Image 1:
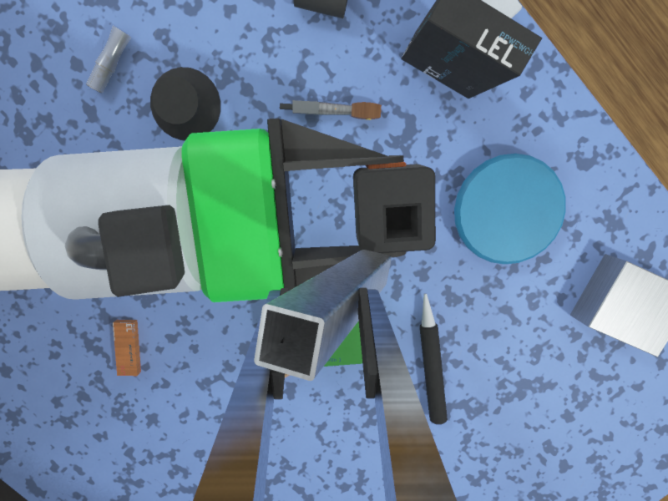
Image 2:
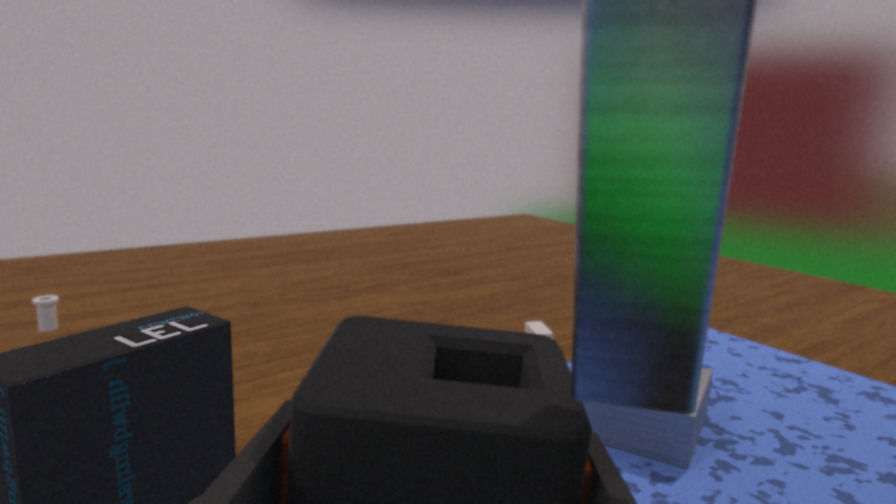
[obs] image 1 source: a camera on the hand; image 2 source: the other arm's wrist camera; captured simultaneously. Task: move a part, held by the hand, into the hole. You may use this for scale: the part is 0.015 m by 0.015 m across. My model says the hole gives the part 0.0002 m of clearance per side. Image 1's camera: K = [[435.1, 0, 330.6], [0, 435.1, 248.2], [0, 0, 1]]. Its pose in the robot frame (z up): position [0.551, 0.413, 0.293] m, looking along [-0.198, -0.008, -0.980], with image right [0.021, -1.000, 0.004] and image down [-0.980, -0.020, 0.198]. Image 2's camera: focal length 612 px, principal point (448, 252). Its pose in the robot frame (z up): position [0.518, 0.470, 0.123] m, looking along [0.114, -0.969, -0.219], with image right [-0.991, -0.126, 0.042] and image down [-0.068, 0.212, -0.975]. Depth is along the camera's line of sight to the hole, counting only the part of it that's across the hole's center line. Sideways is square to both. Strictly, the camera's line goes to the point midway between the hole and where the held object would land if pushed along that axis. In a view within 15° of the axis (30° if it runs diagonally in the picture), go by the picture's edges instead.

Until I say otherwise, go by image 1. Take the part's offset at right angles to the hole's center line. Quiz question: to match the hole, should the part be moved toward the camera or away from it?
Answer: Toward it
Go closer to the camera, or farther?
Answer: Closer.
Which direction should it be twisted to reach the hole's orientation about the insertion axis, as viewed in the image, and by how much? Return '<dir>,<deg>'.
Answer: counterclockwise,13
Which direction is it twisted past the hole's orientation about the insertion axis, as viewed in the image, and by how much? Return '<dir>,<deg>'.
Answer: clockwise,13
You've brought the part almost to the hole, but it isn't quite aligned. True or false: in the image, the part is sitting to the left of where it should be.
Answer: True
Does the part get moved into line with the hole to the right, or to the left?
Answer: right
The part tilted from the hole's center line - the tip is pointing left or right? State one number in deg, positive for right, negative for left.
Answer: 10
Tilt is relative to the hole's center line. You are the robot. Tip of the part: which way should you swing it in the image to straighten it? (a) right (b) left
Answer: b
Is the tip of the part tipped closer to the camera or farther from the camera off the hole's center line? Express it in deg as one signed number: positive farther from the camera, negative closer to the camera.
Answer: 15
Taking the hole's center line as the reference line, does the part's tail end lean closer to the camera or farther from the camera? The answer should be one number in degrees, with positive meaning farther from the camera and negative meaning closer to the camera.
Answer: -15
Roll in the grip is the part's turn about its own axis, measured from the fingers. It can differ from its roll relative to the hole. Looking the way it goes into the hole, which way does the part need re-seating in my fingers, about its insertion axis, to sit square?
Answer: Counterclockwise
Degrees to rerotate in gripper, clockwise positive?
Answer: -11°
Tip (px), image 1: (373, 267)
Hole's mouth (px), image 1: (402, 222)
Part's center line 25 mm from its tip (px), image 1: (363, 276)
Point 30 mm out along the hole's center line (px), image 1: (414, 236)
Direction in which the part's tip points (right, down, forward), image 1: [0.26, -0.11, 0.96]
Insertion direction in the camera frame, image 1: [-0.01, -0.25, 0.97]
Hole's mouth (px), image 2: (481, 359)
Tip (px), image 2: (632, 369)
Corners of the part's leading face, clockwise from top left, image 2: (579, 331), (688, 342), (696, 415), (569, 399)
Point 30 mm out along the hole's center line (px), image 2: (502, 174)
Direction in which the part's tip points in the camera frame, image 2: [0.07, 0.88, 0.46]
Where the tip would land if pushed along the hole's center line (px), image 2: (623, 418)
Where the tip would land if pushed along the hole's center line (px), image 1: (372, 263)
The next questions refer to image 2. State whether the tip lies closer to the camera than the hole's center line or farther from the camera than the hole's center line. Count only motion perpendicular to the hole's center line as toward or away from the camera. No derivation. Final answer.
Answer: Closer
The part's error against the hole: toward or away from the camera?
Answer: Toward
